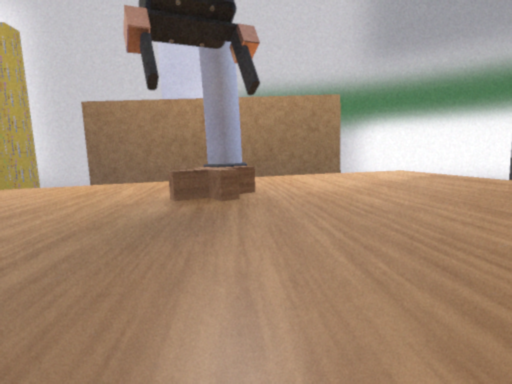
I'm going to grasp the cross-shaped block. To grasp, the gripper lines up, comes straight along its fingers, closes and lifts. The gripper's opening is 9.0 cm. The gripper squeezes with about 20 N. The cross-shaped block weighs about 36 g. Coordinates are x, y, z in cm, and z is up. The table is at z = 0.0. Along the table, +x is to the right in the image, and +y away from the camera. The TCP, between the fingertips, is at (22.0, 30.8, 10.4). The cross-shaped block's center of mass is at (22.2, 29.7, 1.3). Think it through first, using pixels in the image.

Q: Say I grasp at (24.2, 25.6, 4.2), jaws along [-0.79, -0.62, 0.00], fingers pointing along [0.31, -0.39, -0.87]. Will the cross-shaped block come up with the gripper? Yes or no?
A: Open fingertips: (176, 151) and (271, 148)
Their height above the table: 4.2 cm
Way in: clear.
Between the pads: nothing. They close 2.2 cm to the side of it.
Answer: No
